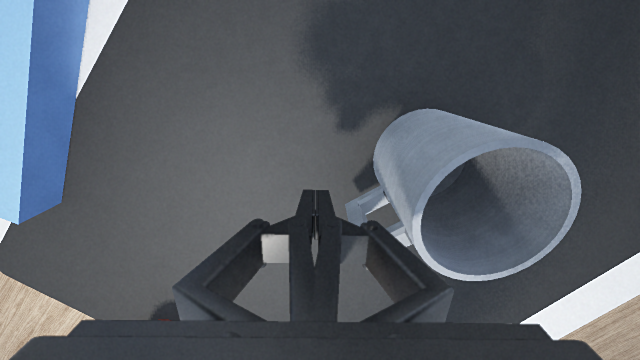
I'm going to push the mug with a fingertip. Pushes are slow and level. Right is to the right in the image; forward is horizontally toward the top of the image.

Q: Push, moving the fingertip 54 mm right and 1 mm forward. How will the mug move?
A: It slides along with almost no turn.

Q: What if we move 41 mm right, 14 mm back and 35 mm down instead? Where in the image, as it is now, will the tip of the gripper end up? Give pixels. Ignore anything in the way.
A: (377, 194)

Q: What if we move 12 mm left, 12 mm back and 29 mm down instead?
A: (297, 196)

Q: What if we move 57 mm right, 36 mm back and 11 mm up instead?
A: (422, 270)

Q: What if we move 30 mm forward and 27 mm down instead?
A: (315, 131)
